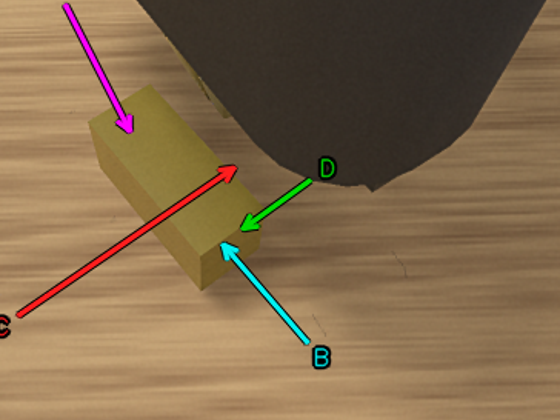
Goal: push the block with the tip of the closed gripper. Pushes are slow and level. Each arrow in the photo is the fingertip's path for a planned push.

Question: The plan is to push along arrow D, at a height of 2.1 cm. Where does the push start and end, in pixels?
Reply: From (309, 180) to (243, 228)

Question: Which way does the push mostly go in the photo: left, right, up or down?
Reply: left

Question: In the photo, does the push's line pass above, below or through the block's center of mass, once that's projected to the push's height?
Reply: Below it

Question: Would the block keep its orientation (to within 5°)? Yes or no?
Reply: No
